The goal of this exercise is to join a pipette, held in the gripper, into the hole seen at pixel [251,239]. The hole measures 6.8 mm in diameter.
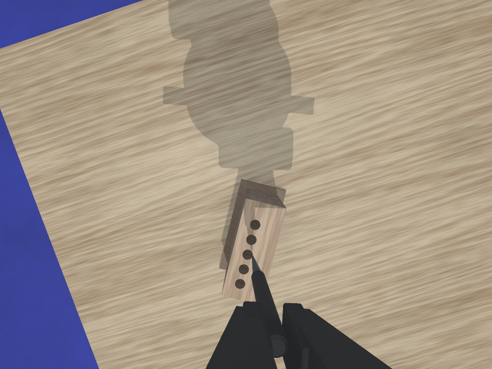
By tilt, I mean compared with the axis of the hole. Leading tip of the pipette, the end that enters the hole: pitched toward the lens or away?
Away

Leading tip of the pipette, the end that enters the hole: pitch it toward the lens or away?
Toward the lens

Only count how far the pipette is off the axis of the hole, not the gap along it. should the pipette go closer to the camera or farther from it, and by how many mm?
closer to the camera, 8.8 mm

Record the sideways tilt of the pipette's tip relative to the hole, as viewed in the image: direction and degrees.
Left, 3°

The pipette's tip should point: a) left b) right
b

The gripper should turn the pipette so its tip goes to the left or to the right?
So the tip goes to the right.
